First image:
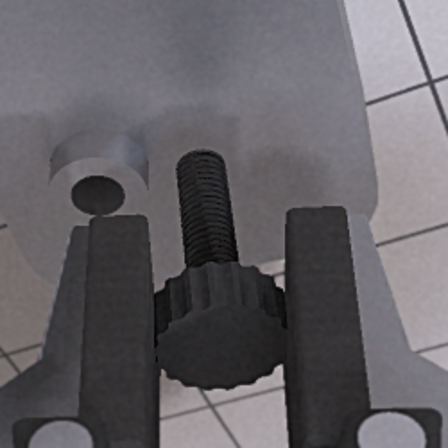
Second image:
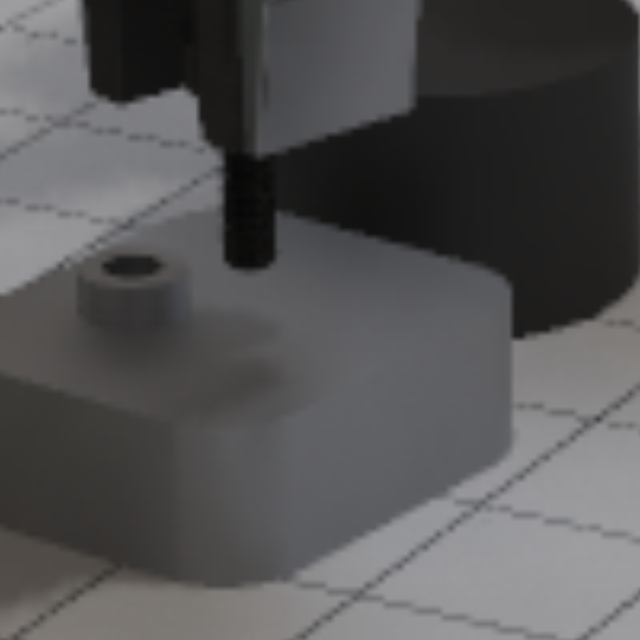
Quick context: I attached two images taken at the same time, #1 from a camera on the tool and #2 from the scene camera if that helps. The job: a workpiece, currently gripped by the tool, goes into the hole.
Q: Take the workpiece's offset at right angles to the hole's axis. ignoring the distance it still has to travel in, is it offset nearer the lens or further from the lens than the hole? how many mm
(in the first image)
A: nearer the lens, 6.2 mm

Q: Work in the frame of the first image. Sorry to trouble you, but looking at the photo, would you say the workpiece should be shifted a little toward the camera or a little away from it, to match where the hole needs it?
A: away

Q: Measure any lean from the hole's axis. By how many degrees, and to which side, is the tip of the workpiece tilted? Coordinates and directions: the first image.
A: 4° to the left

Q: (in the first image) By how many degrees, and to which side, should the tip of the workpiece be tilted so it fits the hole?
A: 4° to the right

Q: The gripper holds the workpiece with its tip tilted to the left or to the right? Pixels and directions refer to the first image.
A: The tip is tilted to the left.

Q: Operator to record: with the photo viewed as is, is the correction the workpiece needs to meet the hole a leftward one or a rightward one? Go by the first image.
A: Leftward

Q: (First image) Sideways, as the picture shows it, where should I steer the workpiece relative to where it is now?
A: Further left

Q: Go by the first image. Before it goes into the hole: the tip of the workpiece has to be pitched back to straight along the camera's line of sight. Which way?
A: Away from the lens
